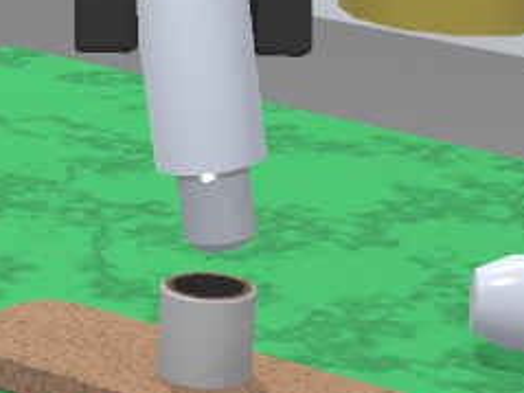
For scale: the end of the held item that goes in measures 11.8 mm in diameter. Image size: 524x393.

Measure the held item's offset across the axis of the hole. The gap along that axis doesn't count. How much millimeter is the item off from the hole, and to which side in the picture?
1.7 mm to the right
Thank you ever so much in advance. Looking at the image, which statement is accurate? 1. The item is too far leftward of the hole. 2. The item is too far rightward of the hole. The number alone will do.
2
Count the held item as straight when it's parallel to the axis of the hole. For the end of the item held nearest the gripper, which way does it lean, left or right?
left
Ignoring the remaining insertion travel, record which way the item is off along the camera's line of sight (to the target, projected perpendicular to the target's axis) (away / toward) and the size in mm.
Toward, 3.5 mm
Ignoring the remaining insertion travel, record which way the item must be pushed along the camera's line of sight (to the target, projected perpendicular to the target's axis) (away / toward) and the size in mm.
Away, 3.5 mm
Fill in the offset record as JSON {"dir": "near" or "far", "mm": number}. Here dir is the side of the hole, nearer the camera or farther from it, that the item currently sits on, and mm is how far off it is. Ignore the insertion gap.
{"dir": "near", "mm": 3.5}
